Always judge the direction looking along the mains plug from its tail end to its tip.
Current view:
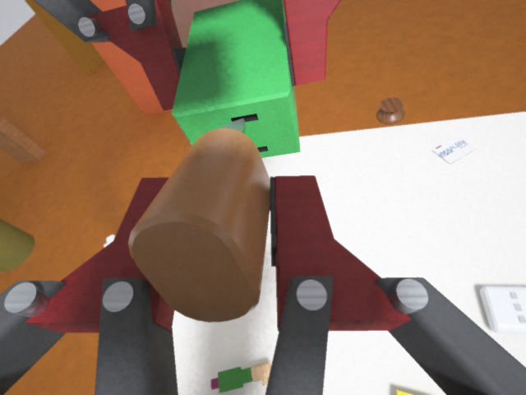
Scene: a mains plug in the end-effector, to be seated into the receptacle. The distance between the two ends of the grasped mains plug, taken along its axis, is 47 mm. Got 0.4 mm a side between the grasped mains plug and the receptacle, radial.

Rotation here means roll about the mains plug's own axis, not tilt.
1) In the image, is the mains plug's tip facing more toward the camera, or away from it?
Away
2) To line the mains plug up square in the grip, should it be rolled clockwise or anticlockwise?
Clockwise
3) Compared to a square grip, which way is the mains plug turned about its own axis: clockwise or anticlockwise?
Anticlockwise
